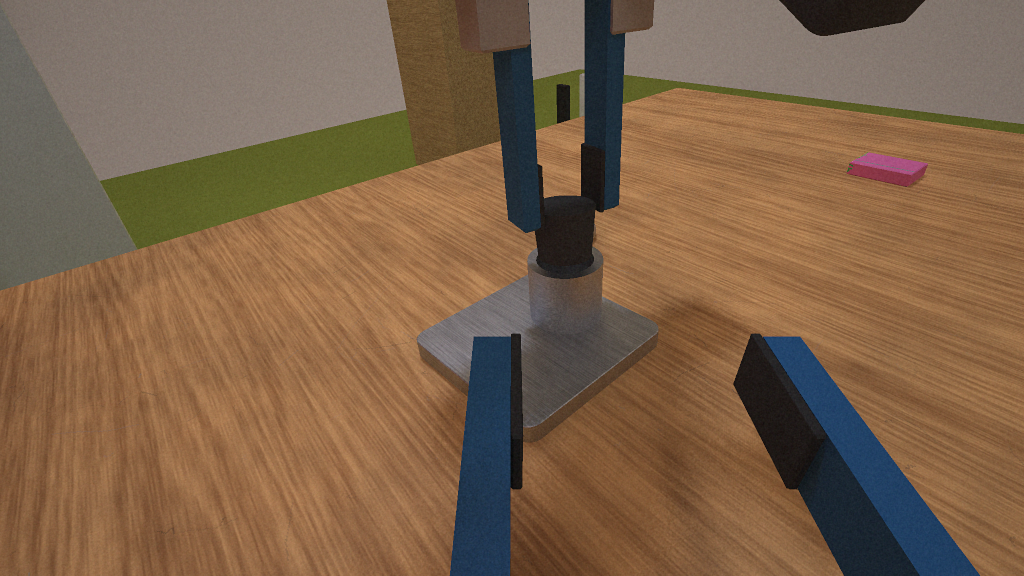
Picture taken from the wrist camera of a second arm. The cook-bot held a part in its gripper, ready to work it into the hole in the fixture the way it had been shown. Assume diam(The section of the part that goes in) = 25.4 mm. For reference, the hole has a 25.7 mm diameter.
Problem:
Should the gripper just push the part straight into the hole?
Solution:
No. Swing the part's rear end 5° to the near side, pivoting on its leading end. Then push it straight in.
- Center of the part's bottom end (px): (564, 254)
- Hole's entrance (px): (564, 258)
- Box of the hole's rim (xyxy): [536, 245, 594, 273]
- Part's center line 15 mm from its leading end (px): (563, 222)
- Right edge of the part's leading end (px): (591, 253)
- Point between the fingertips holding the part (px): (564, 215)
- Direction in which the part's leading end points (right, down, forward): [0.08, 0.88, 0.47]
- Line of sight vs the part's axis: 66°
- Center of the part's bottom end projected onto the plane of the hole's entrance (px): (564, 258)
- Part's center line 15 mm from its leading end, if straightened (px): (564, 223)
